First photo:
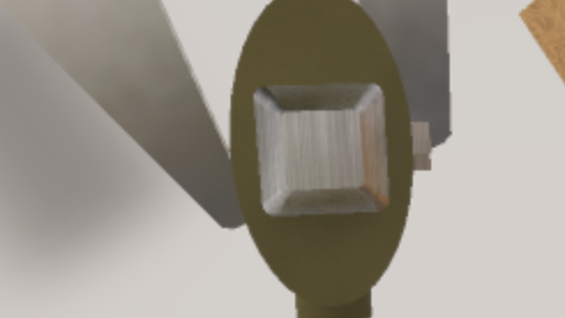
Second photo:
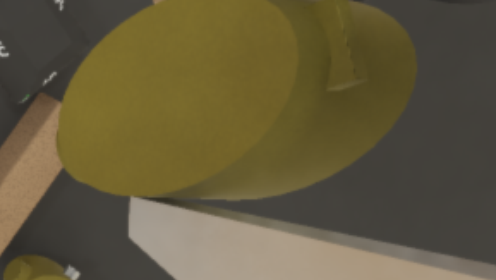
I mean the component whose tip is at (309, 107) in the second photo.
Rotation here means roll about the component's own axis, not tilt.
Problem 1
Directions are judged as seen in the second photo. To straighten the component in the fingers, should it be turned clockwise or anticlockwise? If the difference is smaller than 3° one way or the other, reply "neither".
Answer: clockwise
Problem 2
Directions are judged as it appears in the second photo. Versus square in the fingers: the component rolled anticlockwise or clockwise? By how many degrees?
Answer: 19.8° anticlockwise
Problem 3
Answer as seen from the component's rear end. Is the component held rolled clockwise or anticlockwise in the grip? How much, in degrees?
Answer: 19.8° anticlockwise
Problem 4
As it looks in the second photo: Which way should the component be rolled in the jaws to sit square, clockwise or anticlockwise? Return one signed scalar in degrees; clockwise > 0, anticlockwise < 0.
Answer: 19.8
